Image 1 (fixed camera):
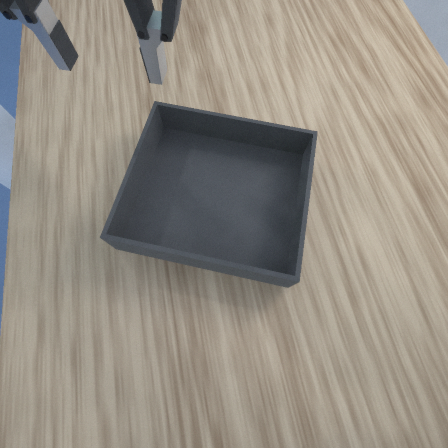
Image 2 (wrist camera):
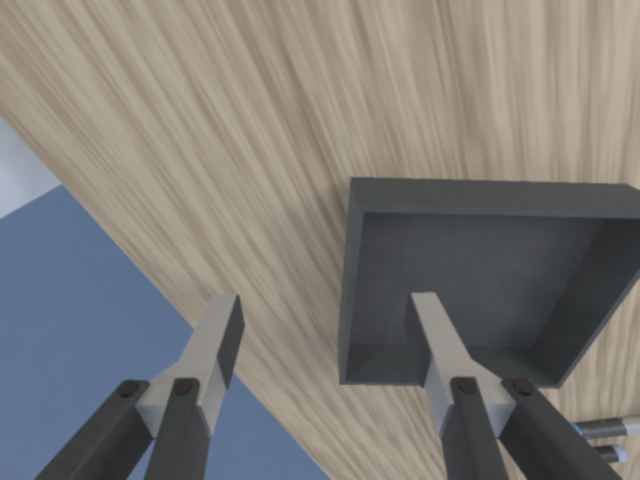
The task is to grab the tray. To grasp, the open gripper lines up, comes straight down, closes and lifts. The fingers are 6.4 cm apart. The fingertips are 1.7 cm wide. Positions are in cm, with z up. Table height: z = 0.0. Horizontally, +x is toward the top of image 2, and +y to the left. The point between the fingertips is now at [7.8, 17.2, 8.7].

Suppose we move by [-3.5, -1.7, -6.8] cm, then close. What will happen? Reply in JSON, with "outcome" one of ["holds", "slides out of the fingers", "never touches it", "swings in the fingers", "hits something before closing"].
{"outcome": "holds"}

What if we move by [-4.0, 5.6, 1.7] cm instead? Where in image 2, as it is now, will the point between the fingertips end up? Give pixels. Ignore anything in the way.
[188, 408]

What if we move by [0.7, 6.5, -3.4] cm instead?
[185, 245]
